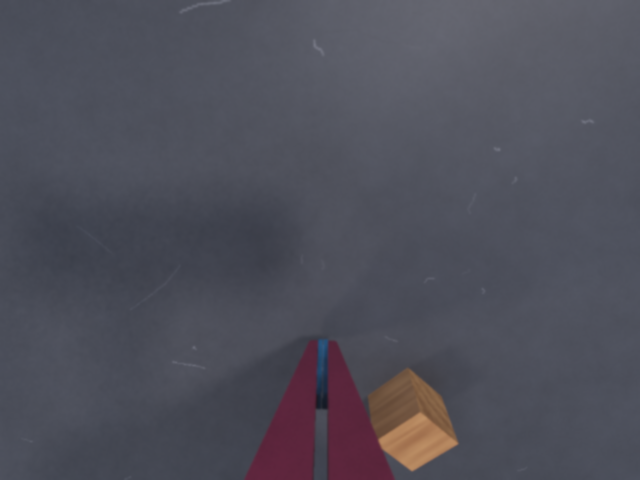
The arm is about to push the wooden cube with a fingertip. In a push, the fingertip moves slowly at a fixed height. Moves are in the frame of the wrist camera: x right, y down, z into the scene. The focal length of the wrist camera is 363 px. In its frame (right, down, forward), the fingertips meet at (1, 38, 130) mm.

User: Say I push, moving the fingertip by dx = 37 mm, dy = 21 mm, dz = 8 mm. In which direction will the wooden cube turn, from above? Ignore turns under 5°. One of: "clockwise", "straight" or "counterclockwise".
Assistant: clockwise
